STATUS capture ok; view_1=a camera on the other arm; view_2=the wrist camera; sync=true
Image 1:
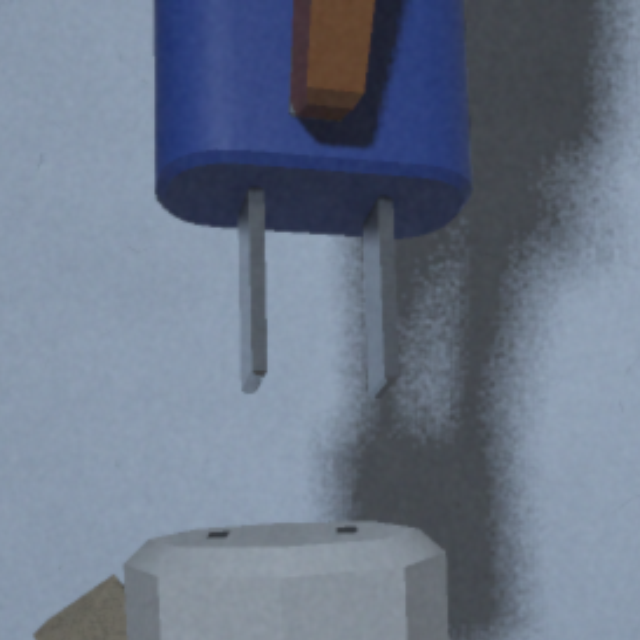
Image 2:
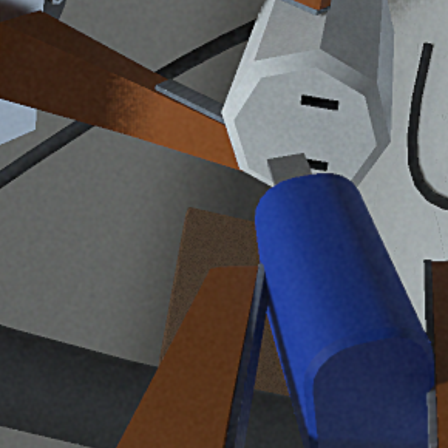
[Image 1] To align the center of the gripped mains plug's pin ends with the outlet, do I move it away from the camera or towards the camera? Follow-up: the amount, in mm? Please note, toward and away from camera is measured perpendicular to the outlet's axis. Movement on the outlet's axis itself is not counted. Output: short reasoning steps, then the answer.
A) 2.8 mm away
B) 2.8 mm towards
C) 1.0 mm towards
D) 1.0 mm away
Image 1: tip at [319, 387], outlet at [282, 532]
Image 2: tip at [288, 189], outlet at [314, 133]
Let g be the gap along the axis, d the offset away from image 1's camera, and s the offset to the right in image 1
s ≈ 4.2 mm
In image 1 it looks 13.7 mm out along the axis: 1.0 g + 0.09 d = 13.7
In image 2 it looks -2.7 mm across the axis (right is positive): 1.0 d + 0.03 s = -2.7
Solving: g = 14.0 mm, d = -2.8 mm
So: A
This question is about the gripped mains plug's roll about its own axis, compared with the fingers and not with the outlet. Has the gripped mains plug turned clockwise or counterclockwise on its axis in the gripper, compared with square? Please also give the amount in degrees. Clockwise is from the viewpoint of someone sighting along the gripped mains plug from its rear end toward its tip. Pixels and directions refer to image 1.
Clockwise, 1°
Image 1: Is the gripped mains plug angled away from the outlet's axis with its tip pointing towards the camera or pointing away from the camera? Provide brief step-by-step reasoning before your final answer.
If it were straight, the gripped mains plug would be seen about 90° from end-on
It's seen about 108° from end-on
Its rear end leans 108 - 90 = 18° away from the camera, so its tip points towards the camera
So: Towards
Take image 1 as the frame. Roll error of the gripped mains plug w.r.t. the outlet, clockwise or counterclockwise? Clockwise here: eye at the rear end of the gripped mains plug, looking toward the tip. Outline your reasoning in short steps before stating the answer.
Across its tip, its midline runs from [246, 384] to [391, 390]
Matched to the outlet, that would run from [245, 389] to [393, 385]
So it's rolled about 13° counterclockwise
So: Counterclockwise
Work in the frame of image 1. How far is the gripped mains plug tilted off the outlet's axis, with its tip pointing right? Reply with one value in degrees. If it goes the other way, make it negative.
-1
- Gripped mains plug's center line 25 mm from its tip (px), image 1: [313, 145]
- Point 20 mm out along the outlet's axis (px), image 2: [304, 188]
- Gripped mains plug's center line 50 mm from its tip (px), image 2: [362, 395]
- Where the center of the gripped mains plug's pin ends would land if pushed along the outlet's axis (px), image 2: [296, 151]
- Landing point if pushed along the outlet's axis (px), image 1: [325, 533]
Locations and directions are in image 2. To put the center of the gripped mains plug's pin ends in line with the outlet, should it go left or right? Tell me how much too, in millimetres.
Right, 2.6 mm
